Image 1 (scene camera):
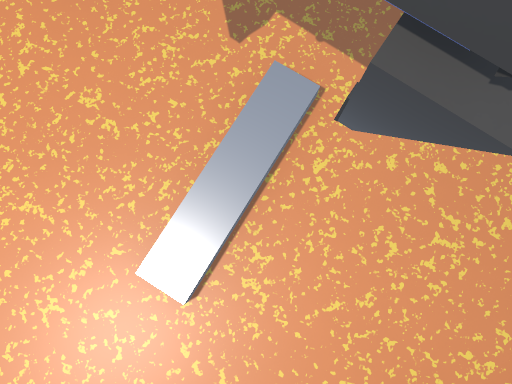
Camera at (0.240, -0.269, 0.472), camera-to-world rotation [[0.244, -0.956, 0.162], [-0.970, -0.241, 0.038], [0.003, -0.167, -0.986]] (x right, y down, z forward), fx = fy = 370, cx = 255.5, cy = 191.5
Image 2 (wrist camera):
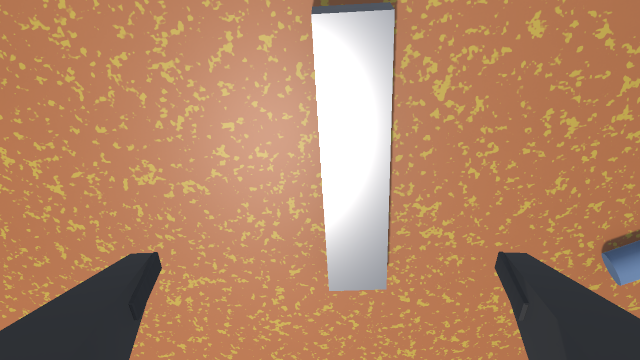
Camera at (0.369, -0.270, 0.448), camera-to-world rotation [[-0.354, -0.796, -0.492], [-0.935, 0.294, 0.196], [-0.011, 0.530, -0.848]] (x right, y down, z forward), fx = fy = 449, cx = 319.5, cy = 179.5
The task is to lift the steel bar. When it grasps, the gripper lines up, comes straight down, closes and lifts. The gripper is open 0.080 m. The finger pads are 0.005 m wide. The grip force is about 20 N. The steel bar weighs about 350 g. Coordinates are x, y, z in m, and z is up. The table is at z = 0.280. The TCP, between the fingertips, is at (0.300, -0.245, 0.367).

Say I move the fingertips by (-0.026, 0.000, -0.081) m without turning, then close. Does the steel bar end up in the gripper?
Yes
